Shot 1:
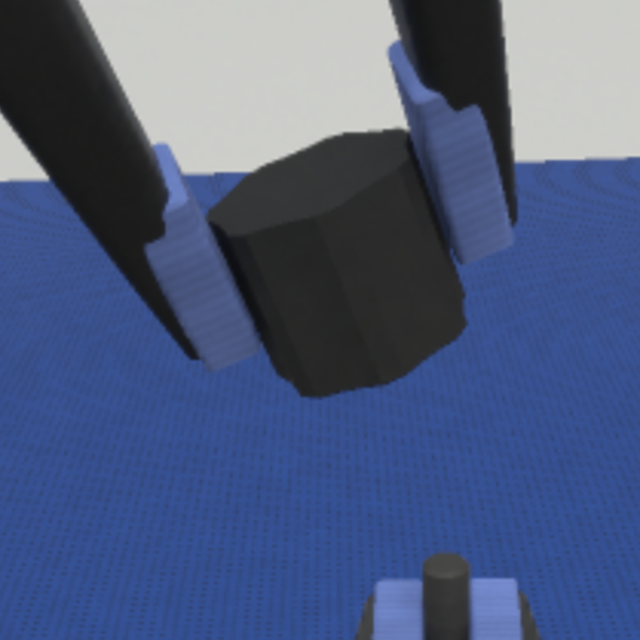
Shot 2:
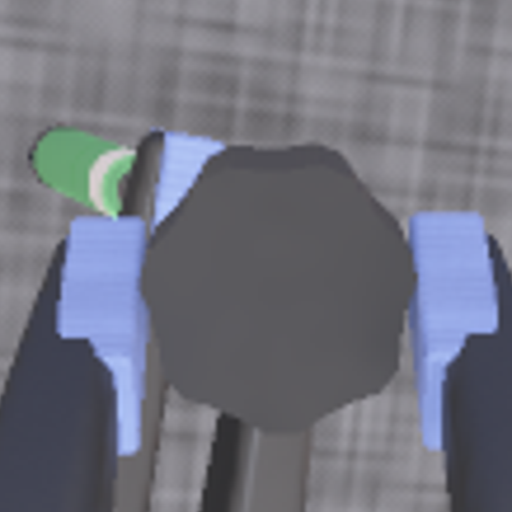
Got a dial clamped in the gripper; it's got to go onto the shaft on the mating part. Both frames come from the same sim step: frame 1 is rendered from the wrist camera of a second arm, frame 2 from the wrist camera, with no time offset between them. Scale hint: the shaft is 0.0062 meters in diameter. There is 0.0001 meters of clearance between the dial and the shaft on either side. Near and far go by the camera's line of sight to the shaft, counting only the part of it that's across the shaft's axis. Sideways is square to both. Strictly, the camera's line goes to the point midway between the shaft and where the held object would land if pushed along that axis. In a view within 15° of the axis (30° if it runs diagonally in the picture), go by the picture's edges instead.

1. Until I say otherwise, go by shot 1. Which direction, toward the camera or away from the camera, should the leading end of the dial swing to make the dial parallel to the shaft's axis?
Toward
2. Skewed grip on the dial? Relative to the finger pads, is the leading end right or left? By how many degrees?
0 degrees
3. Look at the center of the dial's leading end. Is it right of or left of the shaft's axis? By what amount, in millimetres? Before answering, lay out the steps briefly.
Leading end at (374, 341), shaft at (445, 561)
Gap along the axis ≈ 29.9 mm
Pushed straight on, it lands at (385, 559)
Its miss has a component of 59.6 px left
Scale that way ≈ 7.64 px/mm
Offset = 59.6 / 7.64 = 7.8 mm
So: Left, 7.8 mm
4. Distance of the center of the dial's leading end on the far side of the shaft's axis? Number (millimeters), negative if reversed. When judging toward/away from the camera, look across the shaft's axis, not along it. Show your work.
Shot 1: leading end at (374, 341), shaft at (445, 561)
Shot 2: leading end at (278, 262), shaft at (259, 242)
Let g be the gap along the axis, d the offset away from shot 1's camera, and s the offset to the right in shot 1
s ≈ -7.8 mm
In shot 1 it looks 26.0 mm out along the axis: 0.85 g + 0.52 d + 0.01 s = 26.0
In shot 2 it looks 1.0 mm across the axis (down is positive): -0.97 d - 0.26 s = 1.0
Solving: g = 30.0 mm, d = 1.1 mm
So: +1.1
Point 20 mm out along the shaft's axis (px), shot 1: (442, 420)
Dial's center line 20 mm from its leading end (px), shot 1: (309, 179)
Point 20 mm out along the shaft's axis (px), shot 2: (317, 268)
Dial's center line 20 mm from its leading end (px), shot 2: (278, 298)
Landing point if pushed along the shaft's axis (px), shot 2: (194, 224)
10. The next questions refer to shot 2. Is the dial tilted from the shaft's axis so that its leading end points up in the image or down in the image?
Up
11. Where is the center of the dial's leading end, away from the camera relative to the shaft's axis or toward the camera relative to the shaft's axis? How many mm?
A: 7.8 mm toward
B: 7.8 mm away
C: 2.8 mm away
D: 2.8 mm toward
A
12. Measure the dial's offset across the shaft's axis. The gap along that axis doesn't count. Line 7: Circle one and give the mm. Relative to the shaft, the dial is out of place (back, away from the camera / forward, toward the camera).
Forward, toward the camera, 7.8 mm
